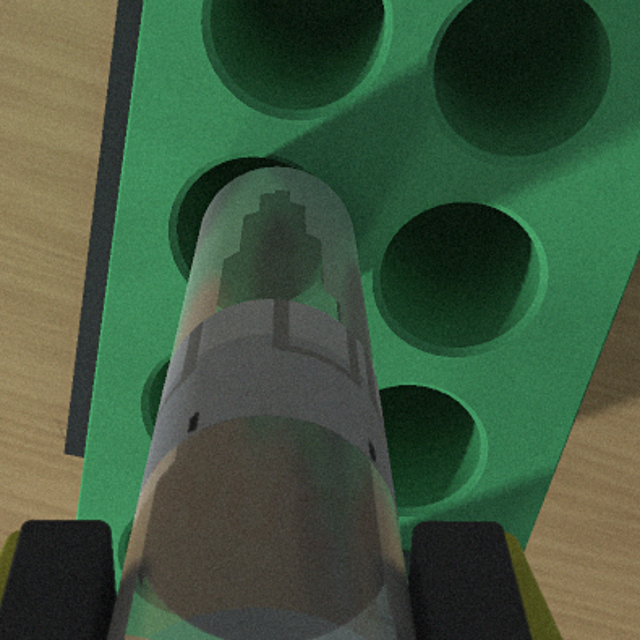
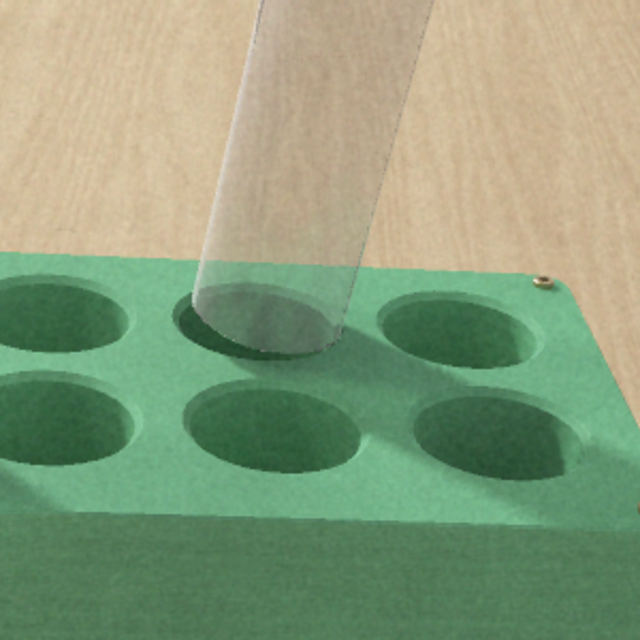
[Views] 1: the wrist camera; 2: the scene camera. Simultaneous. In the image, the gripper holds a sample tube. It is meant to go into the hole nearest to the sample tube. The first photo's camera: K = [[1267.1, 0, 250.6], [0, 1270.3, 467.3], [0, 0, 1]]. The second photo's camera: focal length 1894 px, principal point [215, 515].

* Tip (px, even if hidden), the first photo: [276, 243]
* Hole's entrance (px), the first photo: [254, 236]
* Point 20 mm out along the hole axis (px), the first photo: [243, 284]
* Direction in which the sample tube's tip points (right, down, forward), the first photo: [0.03, -0.45, 0.89]
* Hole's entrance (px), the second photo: [257, 320]
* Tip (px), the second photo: [265, 317]
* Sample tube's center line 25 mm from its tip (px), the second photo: [297, 194]
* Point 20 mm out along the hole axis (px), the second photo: [267, 220]
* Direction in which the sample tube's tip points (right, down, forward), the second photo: [-0.21, 0.80, 0.56]
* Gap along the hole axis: 3 mm
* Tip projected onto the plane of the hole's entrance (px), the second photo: [264, 330]
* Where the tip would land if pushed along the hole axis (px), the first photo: [278, 237]
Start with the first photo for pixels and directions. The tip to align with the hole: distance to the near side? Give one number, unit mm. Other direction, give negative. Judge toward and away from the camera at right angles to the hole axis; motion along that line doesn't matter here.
-1
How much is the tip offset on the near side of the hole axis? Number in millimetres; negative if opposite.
1
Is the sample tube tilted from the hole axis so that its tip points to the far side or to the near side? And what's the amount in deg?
7° to the far side
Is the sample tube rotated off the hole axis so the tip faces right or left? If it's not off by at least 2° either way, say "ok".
Left
